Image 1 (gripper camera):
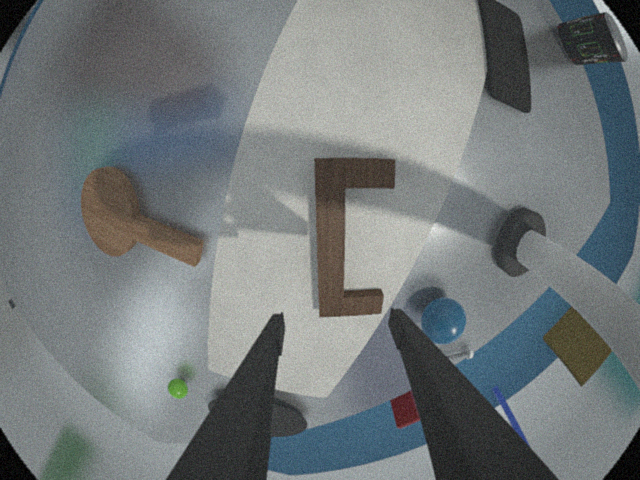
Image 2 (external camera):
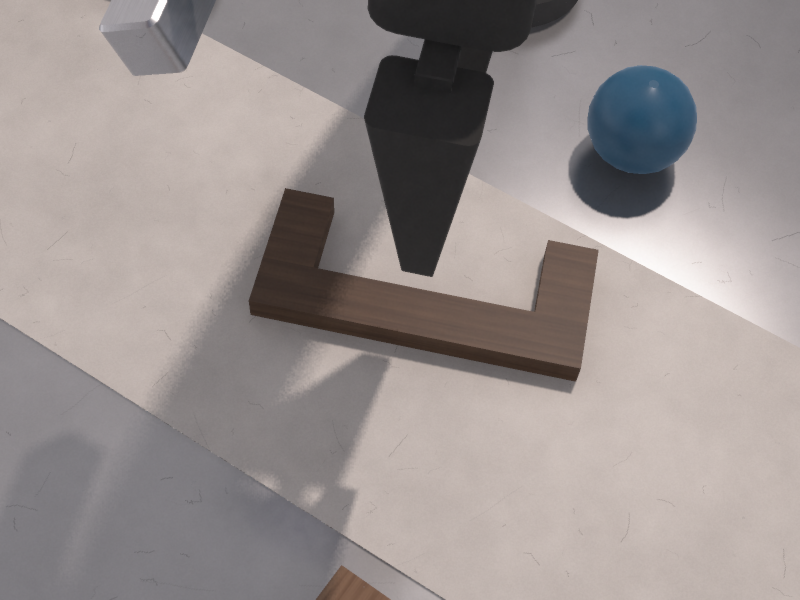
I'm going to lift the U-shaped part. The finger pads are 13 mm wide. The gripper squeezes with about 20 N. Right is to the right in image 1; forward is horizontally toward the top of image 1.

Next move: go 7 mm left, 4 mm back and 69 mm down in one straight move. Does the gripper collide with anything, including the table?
No
